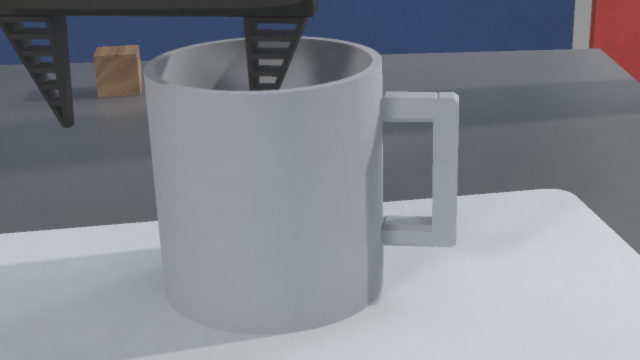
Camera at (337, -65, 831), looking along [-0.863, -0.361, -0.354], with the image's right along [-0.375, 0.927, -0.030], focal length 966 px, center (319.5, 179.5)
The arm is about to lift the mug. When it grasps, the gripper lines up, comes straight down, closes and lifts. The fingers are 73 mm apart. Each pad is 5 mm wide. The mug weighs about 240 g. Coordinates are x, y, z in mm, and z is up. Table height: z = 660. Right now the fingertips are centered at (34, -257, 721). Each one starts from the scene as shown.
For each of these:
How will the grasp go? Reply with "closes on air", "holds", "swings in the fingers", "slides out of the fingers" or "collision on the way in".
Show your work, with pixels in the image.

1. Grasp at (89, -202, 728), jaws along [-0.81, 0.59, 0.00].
Open fingertips: (107, 198) and (320, 149)
Their height above the table: 68 mm
Way in: clear.
Between the pads: nothing. They close 2 mm to the side of it.
Answer: closes on air

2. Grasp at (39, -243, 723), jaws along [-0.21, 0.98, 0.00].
Open fingertips: (93, 127) and (281, 132)
Their height above the table: 63 mm
Way in: clear.
The fingers overlap it by 25 mm from their tips.
Width at the pads: 4 mm
Once gripped, the pads press on it about 10° from head-on.
Weight: about 240 g
Center of mass: (285, 193), 47 mm horizontally from the middle of where it's gripped
The pads can hold that.
Answer: holds

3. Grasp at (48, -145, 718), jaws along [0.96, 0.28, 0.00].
Open fingertips: (436, 223) and (434, 143)
Their height above the table: 58 mm
Way in: a finger hits the mug at (441, 94).
Answer: collision on the way in

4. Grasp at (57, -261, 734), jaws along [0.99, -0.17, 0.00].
Open fingertips: (36, 141) and (178, 87)
Their height above the table: 74 mm
Way in: a finger hits the mug at (171, 52).
Answer: collision on the way in

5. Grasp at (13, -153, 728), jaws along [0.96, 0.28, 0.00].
Open fingertips: (440, 149) and (437, 89)
Their height above the table: 68 mm
Way in: clear.
The fingers overlap it by 8 mm from their tips.
Width at the pads: 11 mm
Once gripped, the pads press on it head-on.
Weight: about 240 g
Center of mass: (285, 193), 57 mm horizontally from the middle of where it's gripped
The pads can hold that.
Answer: holds

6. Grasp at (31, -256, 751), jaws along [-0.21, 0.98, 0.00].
Open fingertips: (69, 49) and (255, 51)
Their height above the table: 91 mm
Way in: clear.
Between the pads: nothing. They close 3 mm short of it.
Answer: closes on air
